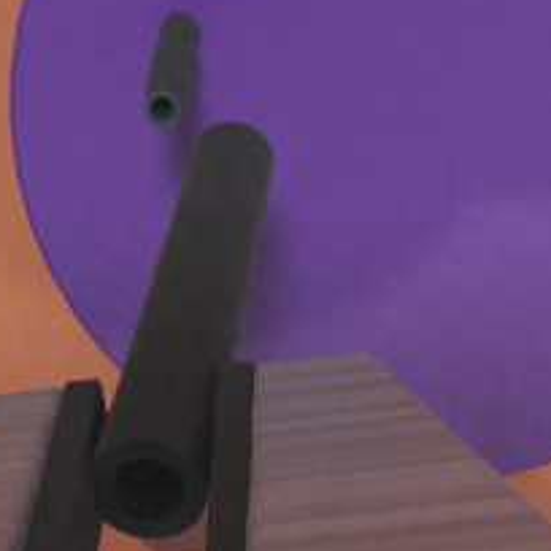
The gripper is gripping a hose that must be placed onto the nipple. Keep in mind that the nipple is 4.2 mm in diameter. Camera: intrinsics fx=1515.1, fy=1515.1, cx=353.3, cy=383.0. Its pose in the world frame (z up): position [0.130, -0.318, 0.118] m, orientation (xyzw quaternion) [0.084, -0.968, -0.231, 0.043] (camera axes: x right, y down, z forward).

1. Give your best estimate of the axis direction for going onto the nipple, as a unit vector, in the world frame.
[0.00, 0.00, -1.00]
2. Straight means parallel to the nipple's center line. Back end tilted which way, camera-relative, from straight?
Away from the camera.
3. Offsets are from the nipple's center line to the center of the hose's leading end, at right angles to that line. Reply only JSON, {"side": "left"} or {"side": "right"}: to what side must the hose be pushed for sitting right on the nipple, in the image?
{"side": "left"}
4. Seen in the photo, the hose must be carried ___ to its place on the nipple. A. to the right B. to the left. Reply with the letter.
B
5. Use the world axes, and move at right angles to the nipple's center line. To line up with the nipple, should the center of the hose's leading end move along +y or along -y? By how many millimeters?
3.2 mm -y
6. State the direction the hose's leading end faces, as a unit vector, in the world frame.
[-0.06, -0.09, -0.99]
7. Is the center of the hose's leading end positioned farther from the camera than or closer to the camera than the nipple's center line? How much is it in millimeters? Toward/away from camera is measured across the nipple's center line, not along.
3.1 mm farther
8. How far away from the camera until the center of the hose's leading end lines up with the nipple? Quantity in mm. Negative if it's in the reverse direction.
-3.1
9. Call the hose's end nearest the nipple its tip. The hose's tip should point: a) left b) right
a
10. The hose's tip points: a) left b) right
b
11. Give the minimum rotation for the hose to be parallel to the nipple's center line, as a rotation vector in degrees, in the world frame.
[5, -4, 0]
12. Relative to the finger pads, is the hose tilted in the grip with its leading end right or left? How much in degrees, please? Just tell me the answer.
5° right
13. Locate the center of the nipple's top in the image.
(162, 108)
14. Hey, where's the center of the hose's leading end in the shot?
(233, 158)
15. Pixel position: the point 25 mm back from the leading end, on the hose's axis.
(199, 291)
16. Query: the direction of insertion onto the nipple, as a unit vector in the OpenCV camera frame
[-0.04, -0.45, 0.89]
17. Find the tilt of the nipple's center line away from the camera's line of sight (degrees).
17
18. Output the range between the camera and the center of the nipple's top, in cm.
13.5 cm
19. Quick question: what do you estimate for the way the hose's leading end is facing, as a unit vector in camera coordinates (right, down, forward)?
[0.03, -0.52, 0.85]
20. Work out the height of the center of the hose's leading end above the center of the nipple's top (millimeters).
0.8
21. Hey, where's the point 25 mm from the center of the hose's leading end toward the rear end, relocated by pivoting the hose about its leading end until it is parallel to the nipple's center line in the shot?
(224, 268)
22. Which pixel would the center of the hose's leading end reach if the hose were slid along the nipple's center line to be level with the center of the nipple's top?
(233, 155)
